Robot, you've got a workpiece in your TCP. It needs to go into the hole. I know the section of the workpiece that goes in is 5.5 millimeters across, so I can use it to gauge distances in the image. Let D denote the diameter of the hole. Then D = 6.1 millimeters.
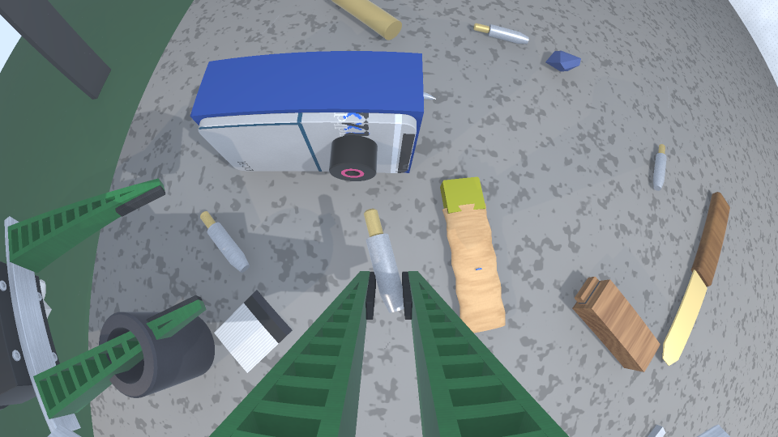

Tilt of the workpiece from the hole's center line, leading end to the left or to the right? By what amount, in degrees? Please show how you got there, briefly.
Leading end at [369, 210]
30 mm back along its center line: [389, 285]
If it were straight, that would be at [367, 288]
The difference has a component of 22.7 px to the right
At about 2.69 px/mm, that's 22.7 / 2.69 = 8.4 mm
Its tail end leans asin(8.4 / 30) = 16° that way, so its leading end points to the left
Answer: left, 16 degrees
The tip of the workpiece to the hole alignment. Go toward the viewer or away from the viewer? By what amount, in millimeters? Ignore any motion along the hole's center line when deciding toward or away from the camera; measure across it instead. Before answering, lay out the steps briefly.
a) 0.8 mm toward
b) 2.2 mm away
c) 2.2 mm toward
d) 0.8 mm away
Leading end at [369, 210], hole at [352, 173]
Gap along the axis ≈ 14.1 mm
Pushed straight in, it lands at [371, 176]
Its miss has a component of 2.0 px away from the viewer
Scale that way ≈ 0.92 px/mm
Offset = 2.0 / 0.92 = 2.2 mm
Answer: c
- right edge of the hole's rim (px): [360, 173]
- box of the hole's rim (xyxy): [344, 170, 360, 176]
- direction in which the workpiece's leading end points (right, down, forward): [-0.26, -0.94, 0.23]
